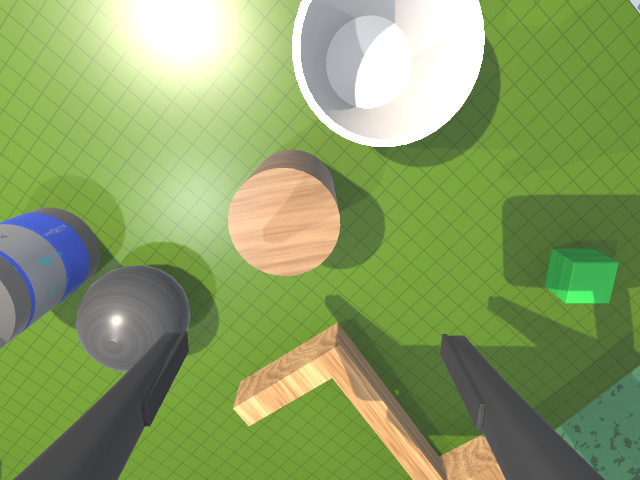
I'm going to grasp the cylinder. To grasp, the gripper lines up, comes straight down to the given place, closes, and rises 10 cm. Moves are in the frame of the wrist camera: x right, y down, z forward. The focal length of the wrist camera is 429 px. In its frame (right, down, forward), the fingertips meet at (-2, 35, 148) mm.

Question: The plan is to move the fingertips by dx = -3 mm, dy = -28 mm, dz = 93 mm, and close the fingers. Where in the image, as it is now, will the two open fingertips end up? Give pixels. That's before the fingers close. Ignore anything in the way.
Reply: (233, 251) and (388, 253)

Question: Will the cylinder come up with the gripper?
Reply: No
